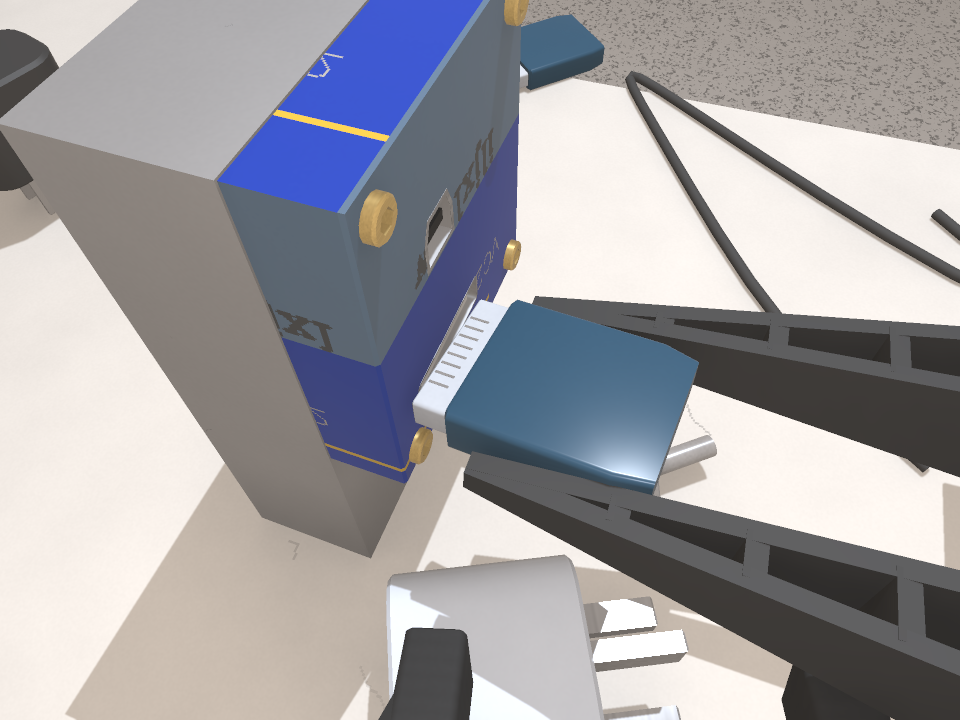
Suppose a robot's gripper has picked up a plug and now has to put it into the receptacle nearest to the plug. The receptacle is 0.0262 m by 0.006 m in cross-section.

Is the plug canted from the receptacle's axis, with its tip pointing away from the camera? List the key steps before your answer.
If it were straight, the plug would be seen about 75° from end-on
It's seen about 70° from end-on
Its back end leans 75 - 70 = 5° towards the camera, so its tip points away from the camera
So: yes
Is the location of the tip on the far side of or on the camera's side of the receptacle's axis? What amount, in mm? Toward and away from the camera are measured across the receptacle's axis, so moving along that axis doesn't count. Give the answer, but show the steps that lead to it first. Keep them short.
Tip at (449, 357), receptacle at (449, 339)
Gap along the axis ≈ 2.1 mm
Pushed straight in, it lands at (437, 354)
Its miss has a component of 7.4 px towards the camera
Scale that way ≈ 1.55 px/mm
Offset = 7.4 / 1.55 = 4.8 mm
So: 4.8 mm to the camera's side
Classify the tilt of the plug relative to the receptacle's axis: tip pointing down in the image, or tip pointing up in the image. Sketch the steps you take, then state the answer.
Tip at (449, 357)
30 mm back along its center line: (617, 414)
If it were straight, that would be at (620, 409)
The difference has a component of 5.6 px down in the image
At about 6.23 px/mm, that's 5.6 / 6.23 = 0.9 mm
Its back end leans asin(0.9 / 30) = 2° that way, so its tip points up in the image
So: up
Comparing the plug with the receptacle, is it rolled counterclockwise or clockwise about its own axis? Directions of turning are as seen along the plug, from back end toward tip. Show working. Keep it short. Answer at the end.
Across its tip, its midline runs from (412, 413) to (481, 308)
Matched to the receptacle, that would run from (413, 417) to (480, 304)
So it's rolled about 5° clockwise
So: clockwise
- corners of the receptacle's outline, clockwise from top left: (475, 275), (476, 296), (422, 407), (418, 388)
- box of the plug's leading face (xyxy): [410, 297, 481, 424]
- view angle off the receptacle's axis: 75°
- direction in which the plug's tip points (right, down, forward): [-0.90, -0.30, 0.30]
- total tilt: 5°
